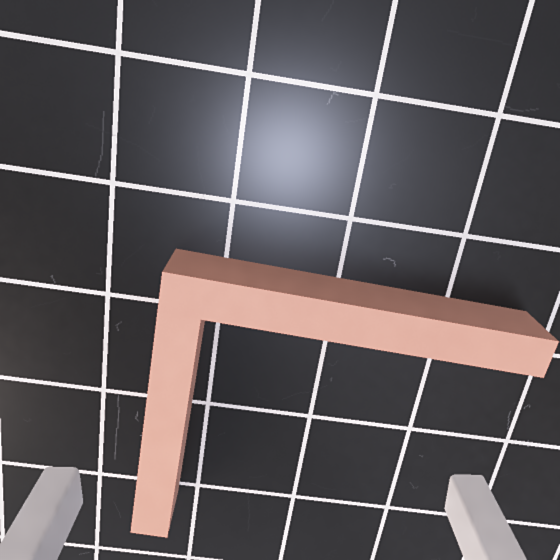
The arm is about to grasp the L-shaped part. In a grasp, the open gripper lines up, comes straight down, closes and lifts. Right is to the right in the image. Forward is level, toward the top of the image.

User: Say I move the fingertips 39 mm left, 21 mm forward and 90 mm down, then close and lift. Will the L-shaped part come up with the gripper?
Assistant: No.
